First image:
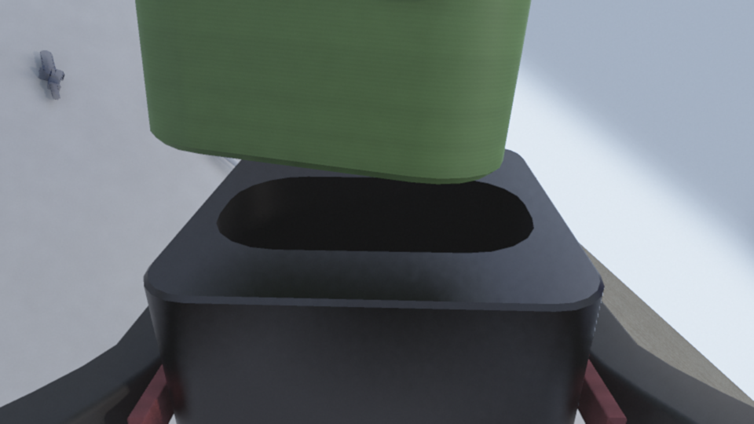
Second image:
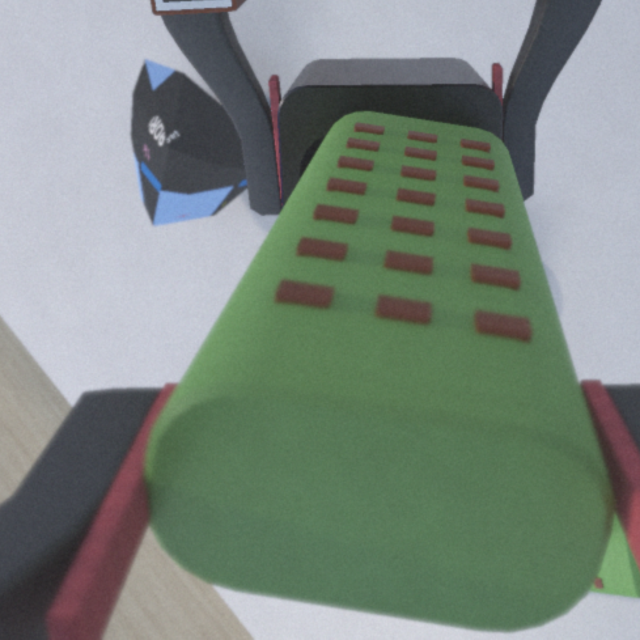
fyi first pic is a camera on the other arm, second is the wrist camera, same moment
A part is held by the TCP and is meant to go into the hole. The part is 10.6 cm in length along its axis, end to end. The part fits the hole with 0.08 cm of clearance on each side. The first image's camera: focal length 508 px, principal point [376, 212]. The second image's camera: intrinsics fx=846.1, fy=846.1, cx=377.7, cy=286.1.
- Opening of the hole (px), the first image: [374, 208]
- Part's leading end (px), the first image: [329, 141]
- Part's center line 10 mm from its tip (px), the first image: [332, 43]
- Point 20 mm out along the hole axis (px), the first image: [373, 39]
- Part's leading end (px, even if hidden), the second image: [415, 170]
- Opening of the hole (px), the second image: [391, 183]
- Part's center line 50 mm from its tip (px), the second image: [404, 261]
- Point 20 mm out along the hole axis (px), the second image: [393, 210]
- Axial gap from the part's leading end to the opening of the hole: 10.3 mm
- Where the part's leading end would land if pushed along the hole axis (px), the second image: [413, 158]
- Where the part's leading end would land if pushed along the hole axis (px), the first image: [333, 226]

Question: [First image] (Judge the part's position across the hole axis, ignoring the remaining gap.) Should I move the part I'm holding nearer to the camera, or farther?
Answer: I should move it farther.

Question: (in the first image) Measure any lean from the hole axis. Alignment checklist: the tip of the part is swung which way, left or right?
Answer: left

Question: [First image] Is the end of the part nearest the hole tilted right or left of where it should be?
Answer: left

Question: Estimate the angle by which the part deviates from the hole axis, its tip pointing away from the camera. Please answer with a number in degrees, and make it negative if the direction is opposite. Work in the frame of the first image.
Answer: -1

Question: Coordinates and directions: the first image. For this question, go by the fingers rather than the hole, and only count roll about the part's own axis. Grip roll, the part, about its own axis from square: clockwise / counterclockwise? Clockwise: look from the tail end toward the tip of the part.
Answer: Clockwise

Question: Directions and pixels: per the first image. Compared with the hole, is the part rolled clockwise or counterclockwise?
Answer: Clockwise
